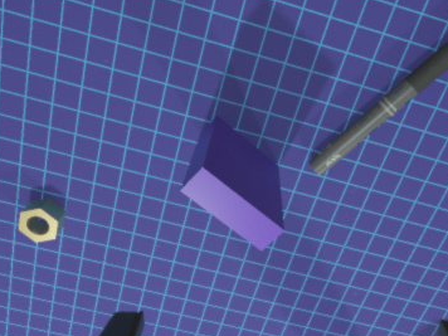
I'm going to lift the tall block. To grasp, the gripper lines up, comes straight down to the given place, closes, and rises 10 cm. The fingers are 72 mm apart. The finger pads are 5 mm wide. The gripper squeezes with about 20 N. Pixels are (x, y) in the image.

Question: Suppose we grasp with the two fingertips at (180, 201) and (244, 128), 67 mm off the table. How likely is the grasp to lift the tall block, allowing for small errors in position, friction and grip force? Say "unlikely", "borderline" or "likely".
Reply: likely
